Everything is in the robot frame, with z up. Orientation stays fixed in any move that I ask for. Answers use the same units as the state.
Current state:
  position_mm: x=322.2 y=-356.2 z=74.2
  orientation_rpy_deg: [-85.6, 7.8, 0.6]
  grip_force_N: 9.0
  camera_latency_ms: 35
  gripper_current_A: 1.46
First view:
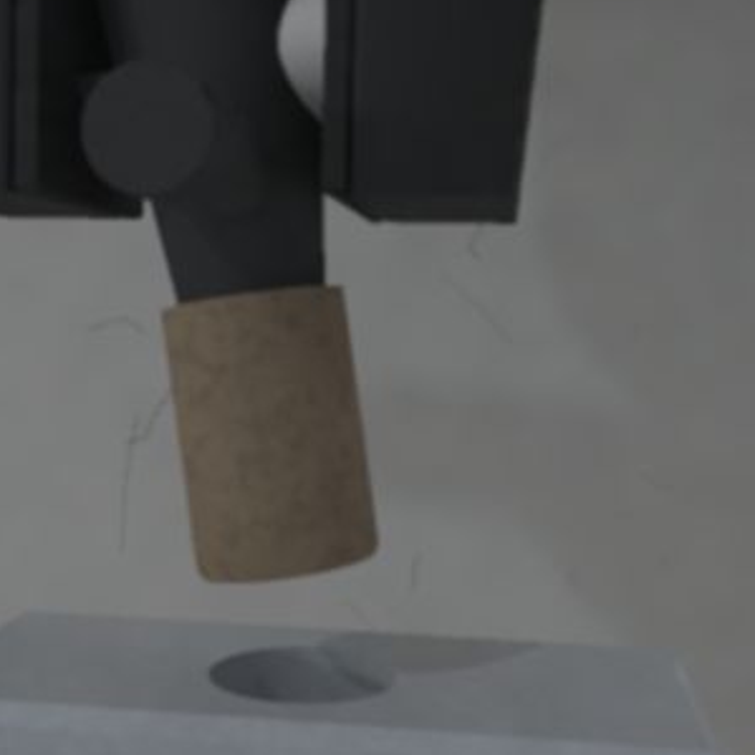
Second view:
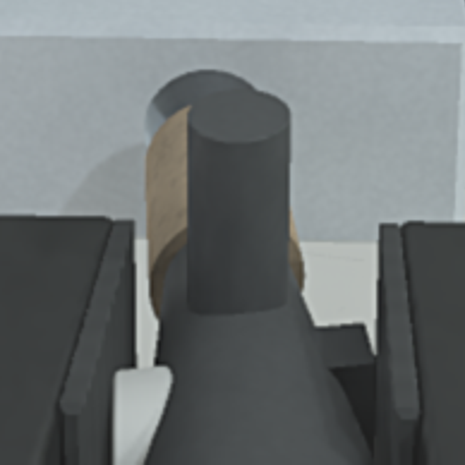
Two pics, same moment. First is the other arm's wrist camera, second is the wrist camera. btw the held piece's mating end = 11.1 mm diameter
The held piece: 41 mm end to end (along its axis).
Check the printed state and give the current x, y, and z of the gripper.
x=322.2 y=-356.2 z=74.2

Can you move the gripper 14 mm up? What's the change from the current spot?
x=0.0 y=0.0 z=14.0

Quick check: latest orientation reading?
[-85.6, 7.8, 0.6]
